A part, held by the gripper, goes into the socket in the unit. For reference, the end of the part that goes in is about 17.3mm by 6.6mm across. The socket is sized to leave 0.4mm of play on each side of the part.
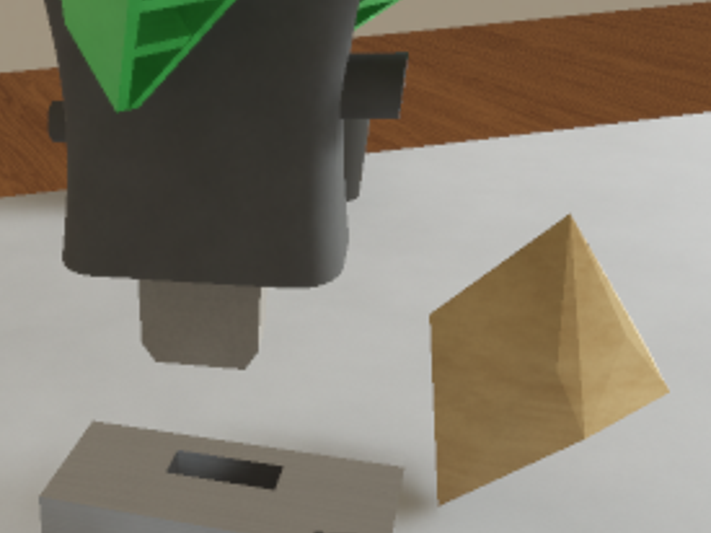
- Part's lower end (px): (203, 355)
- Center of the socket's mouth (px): (224, 469)
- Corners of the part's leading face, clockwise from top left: (163, 342), (251, 349), (245, 370), (155, 362)
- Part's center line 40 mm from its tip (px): (202, 81)
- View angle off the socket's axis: 58°
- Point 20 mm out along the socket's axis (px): (231, 359)
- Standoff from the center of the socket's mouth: 21.2 mm
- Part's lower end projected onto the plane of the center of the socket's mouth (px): (197, 473)
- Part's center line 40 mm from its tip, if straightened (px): (217, 65)
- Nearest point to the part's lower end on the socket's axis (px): (232, 352)
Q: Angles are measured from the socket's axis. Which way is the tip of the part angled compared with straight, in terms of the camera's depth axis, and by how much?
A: Away from the camera, 9°
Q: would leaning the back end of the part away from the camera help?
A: yes
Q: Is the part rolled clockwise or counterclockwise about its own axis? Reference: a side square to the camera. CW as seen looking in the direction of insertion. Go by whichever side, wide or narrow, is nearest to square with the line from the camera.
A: Clockwise
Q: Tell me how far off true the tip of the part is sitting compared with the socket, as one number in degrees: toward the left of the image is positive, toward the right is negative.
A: -2°
